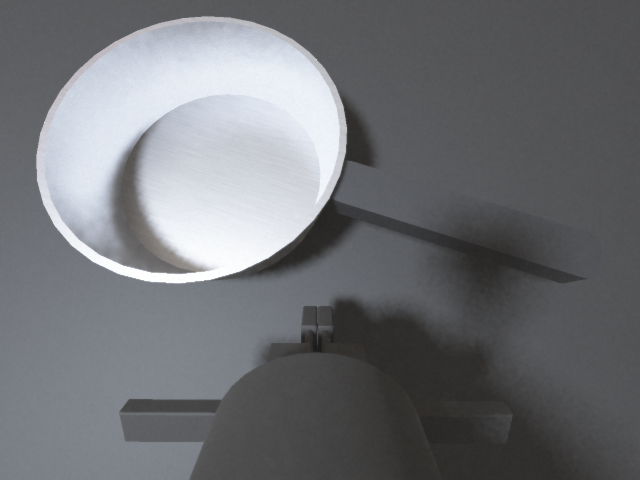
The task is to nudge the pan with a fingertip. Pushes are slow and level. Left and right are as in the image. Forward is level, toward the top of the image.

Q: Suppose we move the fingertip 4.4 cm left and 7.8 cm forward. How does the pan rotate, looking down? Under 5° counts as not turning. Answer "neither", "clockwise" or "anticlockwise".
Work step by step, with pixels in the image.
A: The push goes from [317, 331] to [235, 178].
In the image, it goes mostly up.
The center of mass is at [229, 168]. Projected to the push's height, it's at [224, 160].
The push's line passes through the center of mass.
Pushing up, through the center of mass, slides it with almost no turn.
Answer: neither
